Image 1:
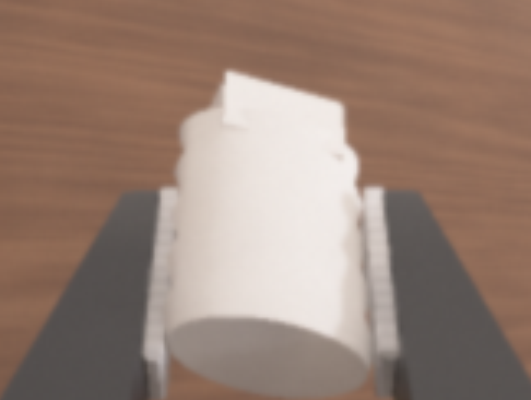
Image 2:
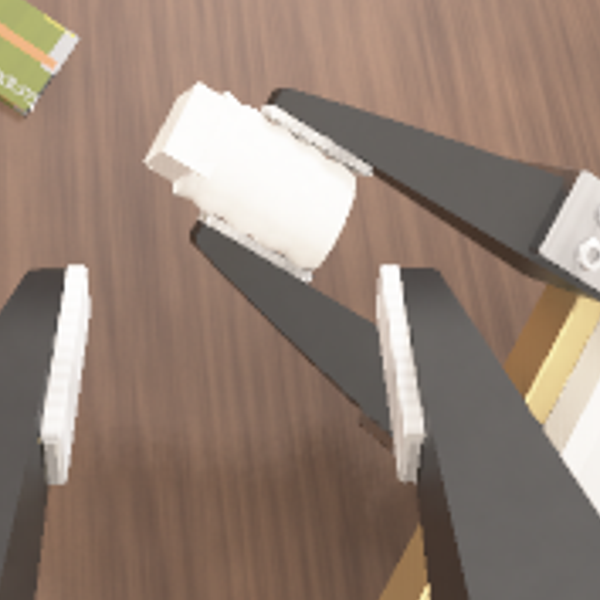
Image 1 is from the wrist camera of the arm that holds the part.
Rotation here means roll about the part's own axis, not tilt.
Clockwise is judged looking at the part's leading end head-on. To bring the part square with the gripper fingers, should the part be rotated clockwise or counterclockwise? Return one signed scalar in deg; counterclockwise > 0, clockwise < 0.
-20.2

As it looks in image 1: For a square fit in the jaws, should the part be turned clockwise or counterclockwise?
Counterclockwise

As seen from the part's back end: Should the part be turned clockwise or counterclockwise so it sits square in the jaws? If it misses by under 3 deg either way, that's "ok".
Counterclockwise
